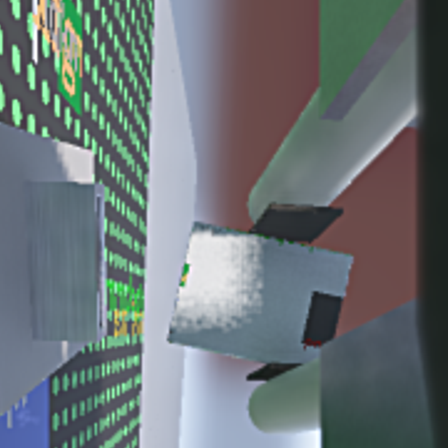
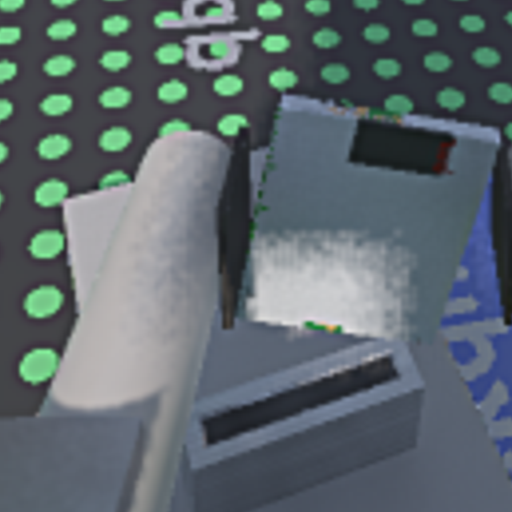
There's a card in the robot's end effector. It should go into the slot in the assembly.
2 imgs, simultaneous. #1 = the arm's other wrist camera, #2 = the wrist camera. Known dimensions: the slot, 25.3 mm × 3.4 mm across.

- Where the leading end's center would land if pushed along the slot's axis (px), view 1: [98, 278]

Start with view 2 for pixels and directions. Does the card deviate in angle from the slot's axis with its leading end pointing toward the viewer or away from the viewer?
Toward

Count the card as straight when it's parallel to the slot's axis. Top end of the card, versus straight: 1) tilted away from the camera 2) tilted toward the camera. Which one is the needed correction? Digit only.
2

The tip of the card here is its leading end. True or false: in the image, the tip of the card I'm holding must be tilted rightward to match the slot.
True

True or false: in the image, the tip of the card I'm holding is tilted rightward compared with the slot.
False
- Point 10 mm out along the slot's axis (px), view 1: [149, 266]
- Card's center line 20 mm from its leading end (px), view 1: [279, 303]
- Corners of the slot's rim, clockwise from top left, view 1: [97, 197], [101, 197], [103, 326], [100, 328]
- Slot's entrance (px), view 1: [100, 264]

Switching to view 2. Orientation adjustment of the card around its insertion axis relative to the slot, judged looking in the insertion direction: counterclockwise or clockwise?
counterclockwise

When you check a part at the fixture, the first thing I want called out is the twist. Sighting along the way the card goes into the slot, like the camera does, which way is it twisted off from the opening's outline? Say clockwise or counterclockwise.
clockwise

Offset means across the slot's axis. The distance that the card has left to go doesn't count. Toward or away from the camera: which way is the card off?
Toward the camera
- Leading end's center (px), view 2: [333, 324]
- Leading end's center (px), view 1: [180, 282]

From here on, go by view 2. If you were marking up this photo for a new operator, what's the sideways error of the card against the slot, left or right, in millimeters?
Right, 3.3 mm

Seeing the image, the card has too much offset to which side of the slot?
The right
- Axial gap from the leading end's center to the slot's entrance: 16.6 mm
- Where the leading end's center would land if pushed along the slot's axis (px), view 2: [328, 408]
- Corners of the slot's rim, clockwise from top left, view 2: [201, 417], [389, 352], [399, 375], [207, 443]
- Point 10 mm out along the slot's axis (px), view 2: [305, 347]
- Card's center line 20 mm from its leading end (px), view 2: [368, 200]
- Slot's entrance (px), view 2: [303, 395]

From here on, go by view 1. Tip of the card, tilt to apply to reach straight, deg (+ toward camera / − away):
-1.7°

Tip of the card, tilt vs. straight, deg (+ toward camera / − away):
1.7°
